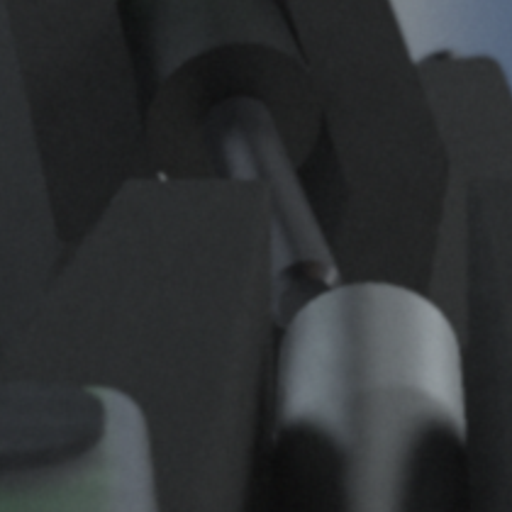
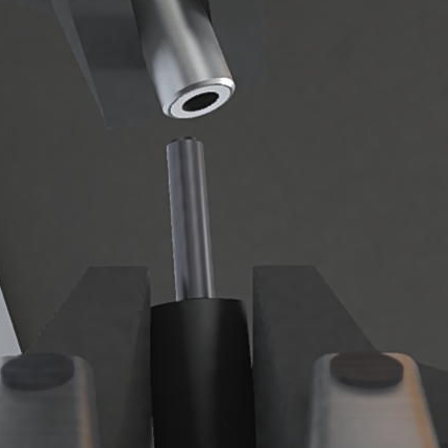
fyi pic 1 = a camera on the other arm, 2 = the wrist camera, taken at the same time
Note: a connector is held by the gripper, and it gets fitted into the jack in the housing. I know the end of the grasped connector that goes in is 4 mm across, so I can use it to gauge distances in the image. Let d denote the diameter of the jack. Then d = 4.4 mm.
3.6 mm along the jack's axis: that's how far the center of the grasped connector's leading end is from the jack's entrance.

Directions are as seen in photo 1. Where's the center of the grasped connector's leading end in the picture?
(306, 302)

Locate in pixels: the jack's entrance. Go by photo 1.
(369, 357)

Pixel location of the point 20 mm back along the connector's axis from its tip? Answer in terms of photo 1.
(227, 106)

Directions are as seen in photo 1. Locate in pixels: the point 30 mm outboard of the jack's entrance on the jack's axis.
(369, 77)

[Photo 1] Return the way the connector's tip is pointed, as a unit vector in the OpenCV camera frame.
[0.25, 0.36, -0.90]

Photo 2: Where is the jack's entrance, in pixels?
(200, 101)

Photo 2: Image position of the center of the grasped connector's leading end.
(184, 140)

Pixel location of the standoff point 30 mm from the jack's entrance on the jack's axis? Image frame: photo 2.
(300, 366)

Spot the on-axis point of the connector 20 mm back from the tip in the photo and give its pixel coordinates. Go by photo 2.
(197, 326)

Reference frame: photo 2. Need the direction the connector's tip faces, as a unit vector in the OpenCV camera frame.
[-0.07, -0.94, 0.34]

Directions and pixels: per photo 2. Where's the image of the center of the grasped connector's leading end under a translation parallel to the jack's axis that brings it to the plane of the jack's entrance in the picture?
(174, 112)

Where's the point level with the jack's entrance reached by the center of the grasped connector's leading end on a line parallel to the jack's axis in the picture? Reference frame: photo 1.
(304, 343)

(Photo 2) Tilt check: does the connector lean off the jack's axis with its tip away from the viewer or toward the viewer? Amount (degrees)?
1° toward

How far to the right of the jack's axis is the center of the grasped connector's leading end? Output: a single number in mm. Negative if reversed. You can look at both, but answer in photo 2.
-3.1

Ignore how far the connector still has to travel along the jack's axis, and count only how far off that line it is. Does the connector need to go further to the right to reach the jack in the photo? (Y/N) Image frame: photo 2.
Y

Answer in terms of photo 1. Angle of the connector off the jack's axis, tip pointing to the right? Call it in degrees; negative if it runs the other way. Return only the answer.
15

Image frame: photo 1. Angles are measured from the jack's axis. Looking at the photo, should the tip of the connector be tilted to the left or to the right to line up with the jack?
To the left.

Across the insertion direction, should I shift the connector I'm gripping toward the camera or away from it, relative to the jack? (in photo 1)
I should shift it away from the camera.

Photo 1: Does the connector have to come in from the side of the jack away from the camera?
No
